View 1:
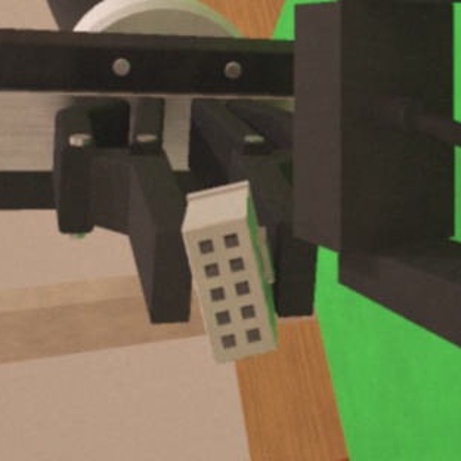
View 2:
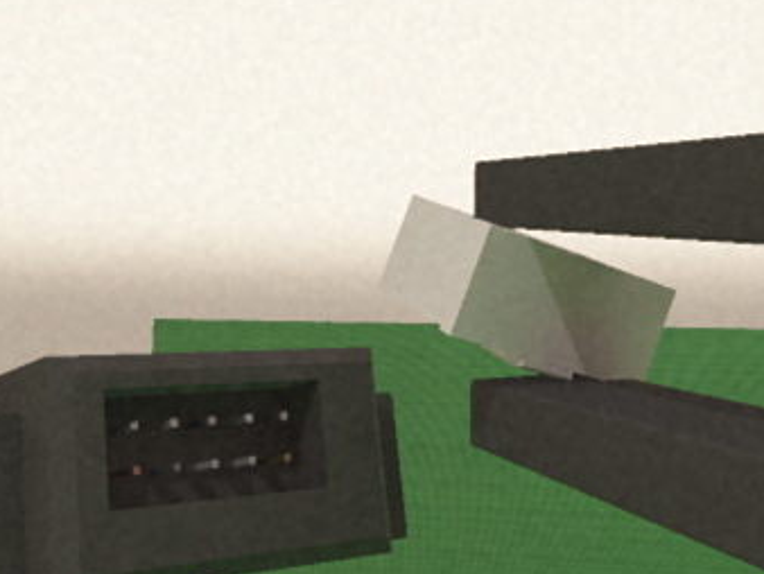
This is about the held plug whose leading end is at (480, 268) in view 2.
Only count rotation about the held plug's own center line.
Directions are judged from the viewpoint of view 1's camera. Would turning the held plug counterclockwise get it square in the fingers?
No
